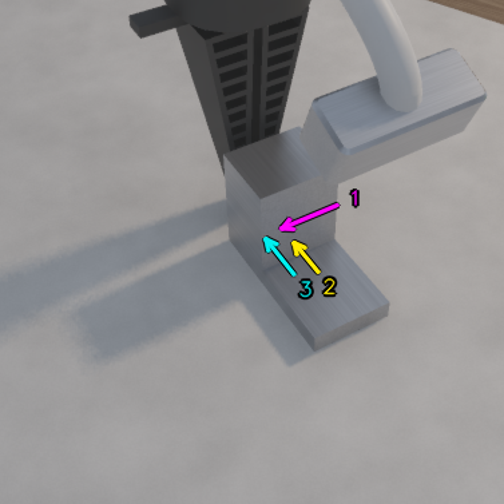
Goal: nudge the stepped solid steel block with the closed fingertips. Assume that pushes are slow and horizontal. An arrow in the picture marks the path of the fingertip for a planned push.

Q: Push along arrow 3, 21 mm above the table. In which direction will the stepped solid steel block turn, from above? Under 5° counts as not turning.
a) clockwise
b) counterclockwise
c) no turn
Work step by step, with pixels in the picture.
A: The push goes from (294, 274) to (265, 239).
In the picture, it goes mostly up.
The center of mass is at (289, 222).
The push's line passes left of the center of mass.
Pushing up, left of the center of mass, turns it clockwise.
Answer: a
